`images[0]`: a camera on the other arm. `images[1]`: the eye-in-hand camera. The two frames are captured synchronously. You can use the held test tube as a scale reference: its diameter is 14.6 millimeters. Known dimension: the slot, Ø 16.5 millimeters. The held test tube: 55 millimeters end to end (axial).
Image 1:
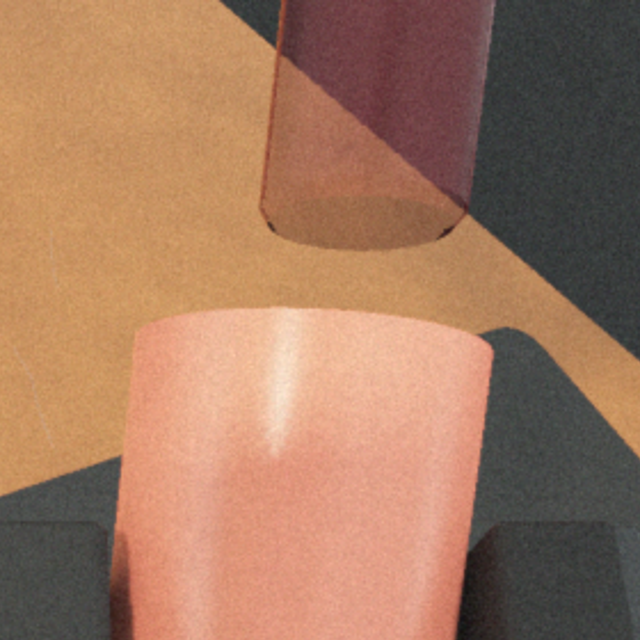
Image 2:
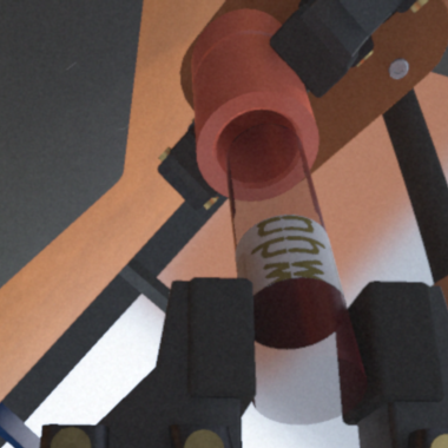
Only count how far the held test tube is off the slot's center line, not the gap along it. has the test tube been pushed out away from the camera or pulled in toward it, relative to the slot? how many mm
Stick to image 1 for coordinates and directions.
pushed out away from the camera, 3.5 mm
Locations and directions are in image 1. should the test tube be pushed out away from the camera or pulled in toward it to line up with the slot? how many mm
pulled in toward the camera, 3.5 mm
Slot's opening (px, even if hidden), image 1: (307, 349)
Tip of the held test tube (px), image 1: (359, 225)
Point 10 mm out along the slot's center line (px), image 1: (324, 204)
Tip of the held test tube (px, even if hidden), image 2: (263, 157)
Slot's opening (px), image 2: (257, 150)
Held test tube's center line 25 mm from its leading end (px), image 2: (280, 243)
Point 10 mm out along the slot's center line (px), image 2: (262, 178)
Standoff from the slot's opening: 9.6 mm
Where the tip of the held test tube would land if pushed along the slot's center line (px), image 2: (258, 130)
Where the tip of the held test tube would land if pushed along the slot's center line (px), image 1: (343, 360)
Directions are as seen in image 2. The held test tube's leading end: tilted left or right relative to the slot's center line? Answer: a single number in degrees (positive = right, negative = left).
0
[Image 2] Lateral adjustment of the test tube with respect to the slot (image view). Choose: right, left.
Left
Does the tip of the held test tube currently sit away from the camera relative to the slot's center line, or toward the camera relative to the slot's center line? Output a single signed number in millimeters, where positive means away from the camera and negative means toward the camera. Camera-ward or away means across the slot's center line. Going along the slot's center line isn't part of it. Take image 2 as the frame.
-4.2
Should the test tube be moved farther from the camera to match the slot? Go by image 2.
Yes
